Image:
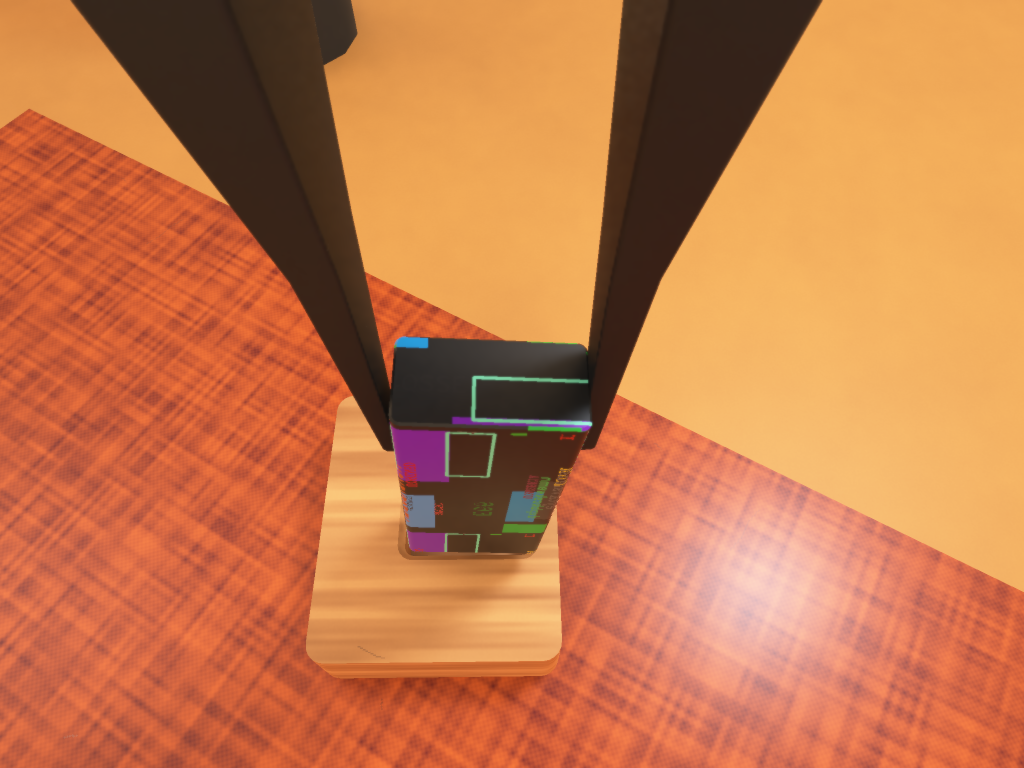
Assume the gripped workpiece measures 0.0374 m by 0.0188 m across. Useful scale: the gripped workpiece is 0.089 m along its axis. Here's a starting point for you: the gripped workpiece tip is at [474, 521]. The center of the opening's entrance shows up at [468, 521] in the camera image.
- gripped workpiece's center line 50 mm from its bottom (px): [482, 458]
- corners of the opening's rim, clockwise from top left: [408, 491], [530, 490], [531, 552], [403, 553]
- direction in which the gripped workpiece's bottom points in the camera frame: [-0.09, 0.46, 0.88]
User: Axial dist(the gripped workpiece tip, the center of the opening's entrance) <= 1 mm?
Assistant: no
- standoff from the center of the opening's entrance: 12.1 mm
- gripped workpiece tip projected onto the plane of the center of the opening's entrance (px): [476, 535]
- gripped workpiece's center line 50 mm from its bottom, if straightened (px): [463, 445]
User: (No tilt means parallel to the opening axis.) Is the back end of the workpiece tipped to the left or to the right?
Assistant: right
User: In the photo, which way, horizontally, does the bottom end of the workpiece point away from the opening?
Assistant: Left
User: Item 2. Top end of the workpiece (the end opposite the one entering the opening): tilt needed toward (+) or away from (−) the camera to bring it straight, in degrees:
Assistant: -5°
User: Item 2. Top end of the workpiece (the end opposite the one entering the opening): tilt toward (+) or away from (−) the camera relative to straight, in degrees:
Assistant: 5°
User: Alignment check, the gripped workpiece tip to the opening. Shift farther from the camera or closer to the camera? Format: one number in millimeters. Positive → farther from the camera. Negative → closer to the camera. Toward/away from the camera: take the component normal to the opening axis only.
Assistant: 5.0
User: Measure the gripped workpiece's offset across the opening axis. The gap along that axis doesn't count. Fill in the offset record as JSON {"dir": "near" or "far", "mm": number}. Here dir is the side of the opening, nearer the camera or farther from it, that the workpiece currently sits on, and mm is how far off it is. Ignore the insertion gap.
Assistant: {"dir": "near", "mm": 5.0}
